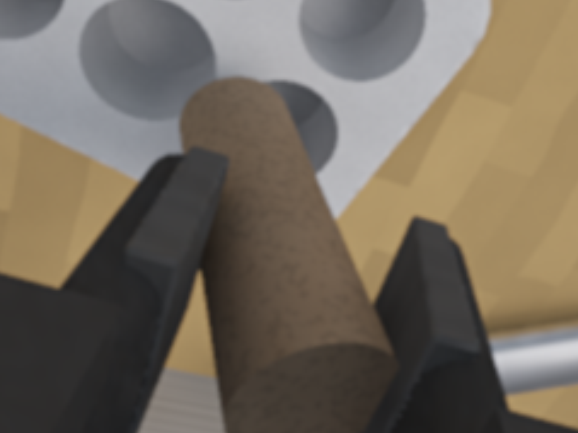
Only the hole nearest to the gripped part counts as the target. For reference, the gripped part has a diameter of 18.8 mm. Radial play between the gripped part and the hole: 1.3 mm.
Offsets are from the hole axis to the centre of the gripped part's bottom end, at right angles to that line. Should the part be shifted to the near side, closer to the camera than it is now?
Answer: No

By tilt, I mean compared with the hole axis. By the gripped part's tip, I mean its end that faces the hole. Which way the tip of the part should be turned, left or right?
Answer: It should be turned to the right.

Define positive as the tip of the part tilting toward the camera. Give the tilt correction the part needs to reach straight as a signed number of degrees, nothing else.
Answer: -5

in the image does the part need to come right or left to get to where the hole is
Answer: right

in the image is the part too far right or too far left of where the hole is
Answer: too far left
